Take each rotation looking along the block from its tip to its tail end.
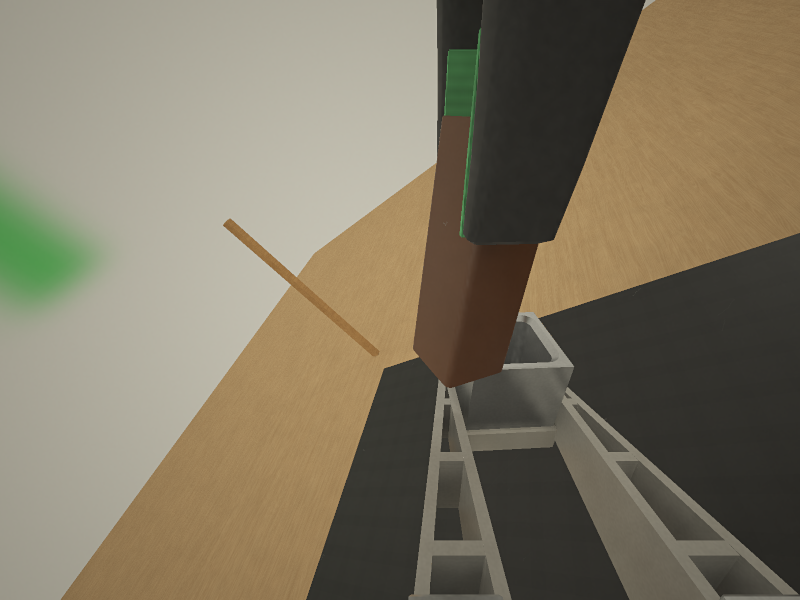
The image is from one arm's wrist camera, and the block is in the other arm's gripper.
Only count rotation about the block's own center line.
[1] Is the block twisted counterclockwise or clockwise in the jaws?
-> Clockwise
